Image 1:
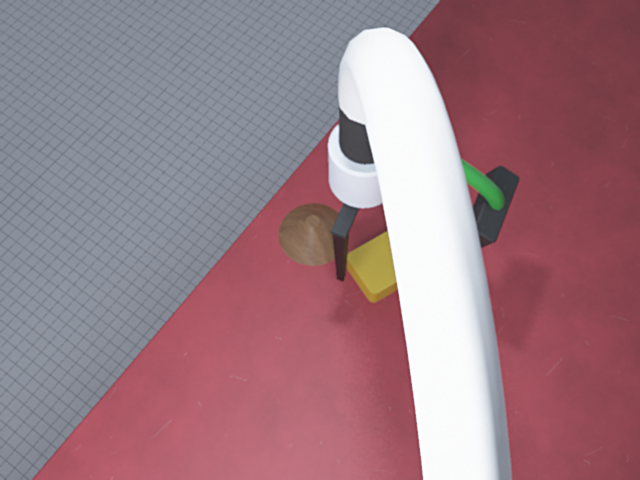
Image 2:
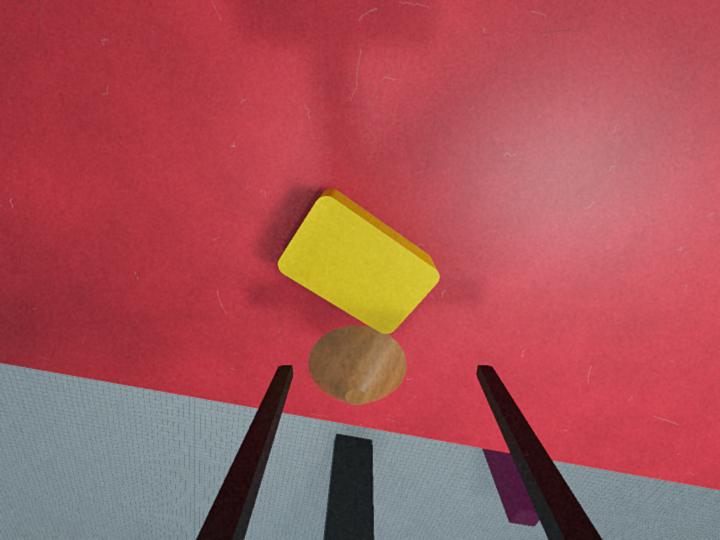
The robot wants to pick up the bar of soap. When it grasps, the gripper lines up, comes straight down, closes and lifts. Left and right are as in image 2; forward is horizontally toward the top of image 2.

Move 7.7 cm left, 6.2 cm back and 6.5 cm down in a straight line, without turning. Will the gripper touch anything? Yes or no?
Yes
